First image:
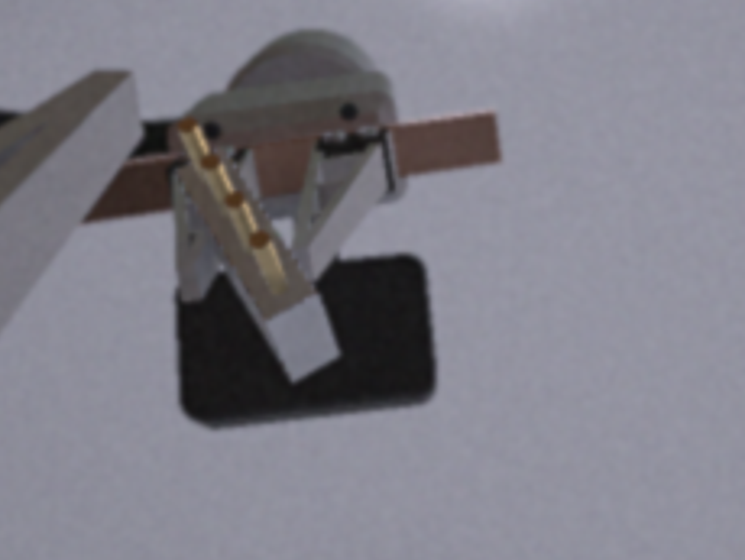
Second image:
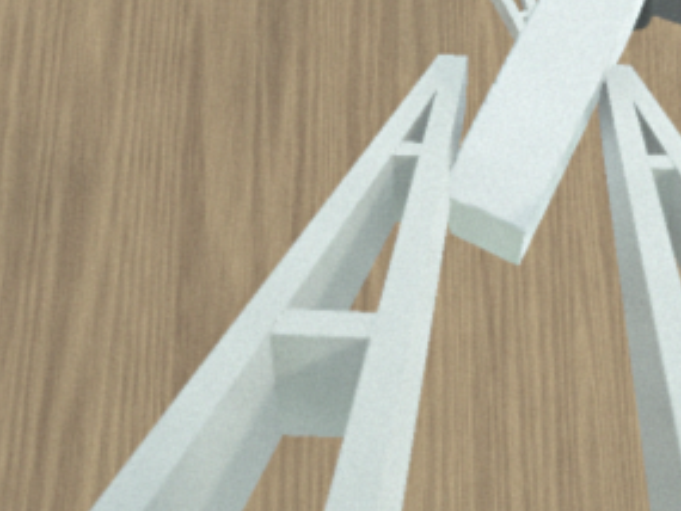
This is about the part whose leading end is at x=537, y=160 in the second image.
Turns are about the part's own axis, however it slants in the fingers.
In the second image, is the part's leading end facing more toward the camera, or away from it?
Away
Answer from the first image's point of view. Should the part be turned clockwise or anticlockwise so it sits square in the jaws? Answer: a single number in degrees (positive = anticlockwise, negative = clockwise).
-23
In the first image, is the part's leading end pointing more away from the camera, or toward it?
Toward
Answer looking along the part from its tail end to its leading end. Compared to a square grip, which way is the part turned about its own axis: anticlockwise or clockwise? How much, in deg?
Clockwise, 23 deg
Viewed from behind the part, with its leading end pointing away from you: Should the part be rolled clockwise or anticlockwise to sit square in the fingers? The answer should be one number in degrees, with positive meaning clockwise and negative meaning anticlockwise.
-23
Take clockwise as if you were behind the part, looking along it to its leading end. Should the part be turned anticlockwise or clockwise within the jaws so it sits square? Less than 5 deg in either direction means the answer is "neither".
Anticlockwise
